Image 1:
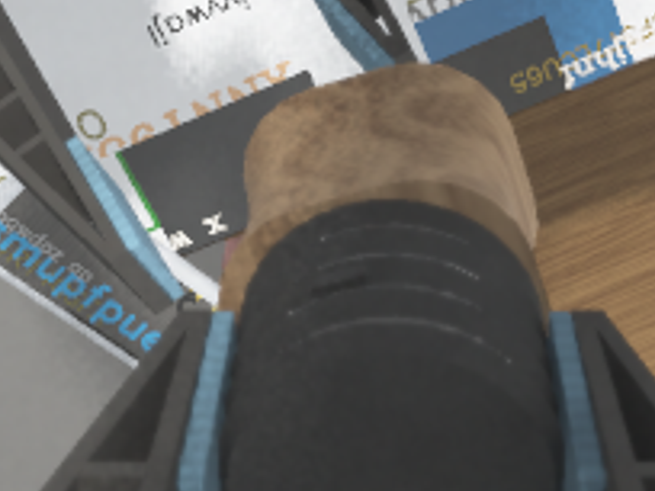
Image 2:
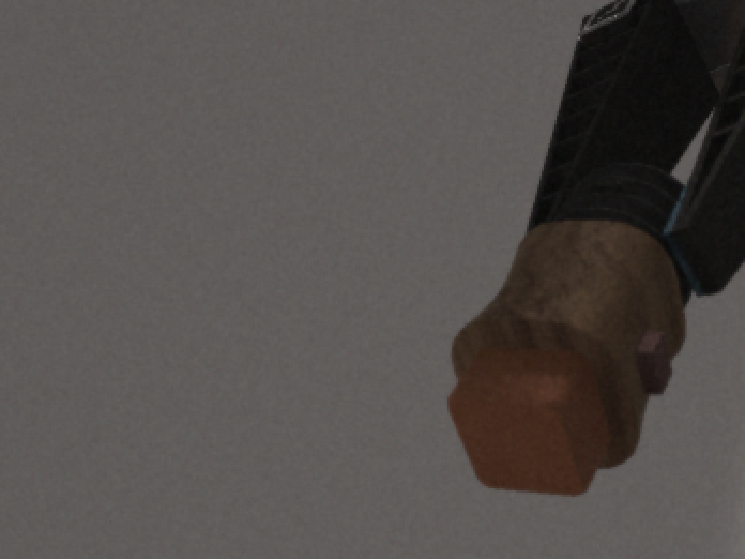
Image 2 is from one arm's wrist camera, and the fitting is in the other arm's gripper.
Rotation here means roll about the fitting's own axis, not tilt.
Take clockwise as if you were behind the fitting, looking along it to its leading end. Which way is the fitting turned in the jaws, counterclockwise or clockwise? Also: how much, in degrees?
counterclockwise, 17°

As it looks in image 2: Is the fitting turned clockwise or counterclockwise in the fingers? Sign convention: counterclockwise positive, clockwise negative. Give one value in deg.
-17

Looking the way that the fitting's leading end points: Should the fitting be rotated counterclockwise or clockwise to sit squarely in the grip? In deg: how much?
clockwise, 17°
